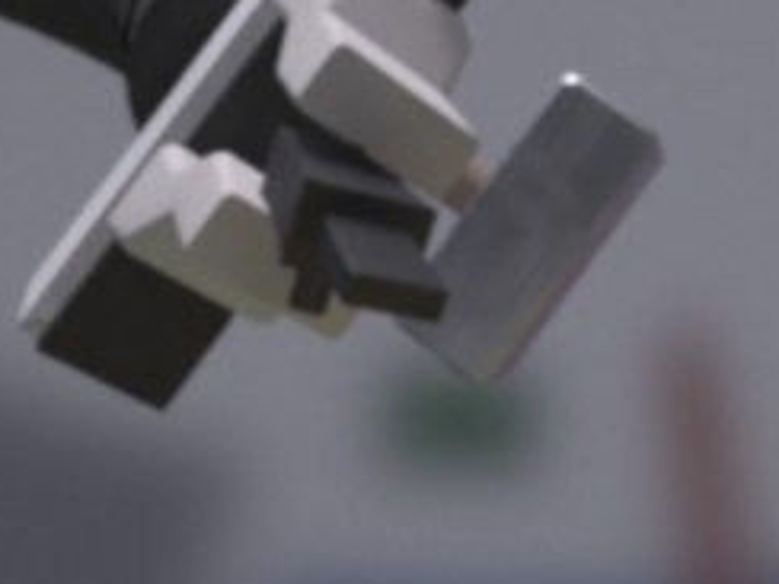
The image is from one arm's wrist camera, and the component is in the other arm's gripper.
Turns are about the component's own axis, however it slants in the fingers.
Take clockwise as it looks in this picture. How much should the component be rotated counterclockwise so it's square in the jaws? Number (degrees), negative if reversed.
-19
